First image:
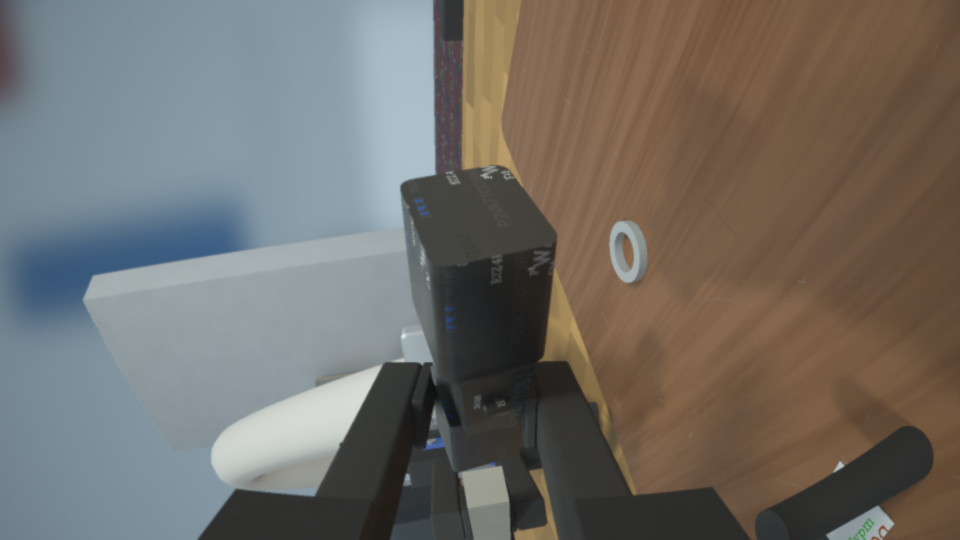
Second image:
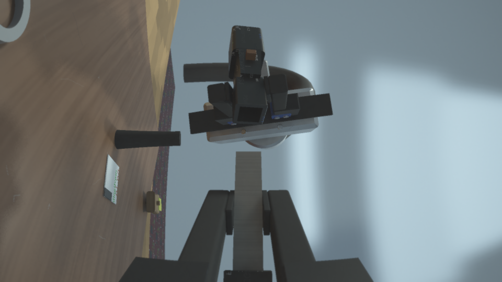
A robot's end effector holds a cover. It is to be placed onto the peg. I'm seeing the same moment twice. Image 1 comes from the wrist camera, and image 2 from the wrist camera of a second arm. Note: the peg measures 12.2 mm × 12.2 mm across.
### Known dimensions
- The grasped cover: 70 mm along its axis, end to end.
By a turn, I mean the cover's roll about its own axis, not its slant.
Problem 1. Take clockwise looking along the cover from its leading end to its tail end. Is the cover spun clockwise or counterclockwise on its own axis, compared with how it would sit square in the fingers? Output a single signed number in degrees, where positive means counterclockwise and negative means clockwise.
-18

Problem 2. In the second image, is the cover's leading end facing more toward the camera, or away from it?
Toward
